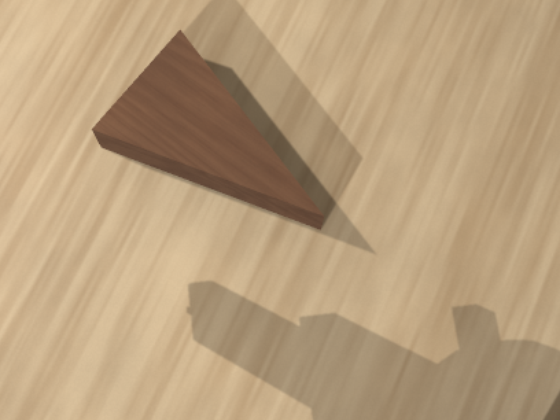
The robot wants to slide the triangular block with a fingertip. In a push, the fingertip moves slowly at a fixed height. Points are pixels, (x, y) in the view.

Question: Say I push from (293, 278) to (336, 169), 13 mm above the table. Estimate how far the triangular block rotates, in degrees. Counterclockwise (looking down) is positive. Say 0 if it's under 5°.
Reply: 26
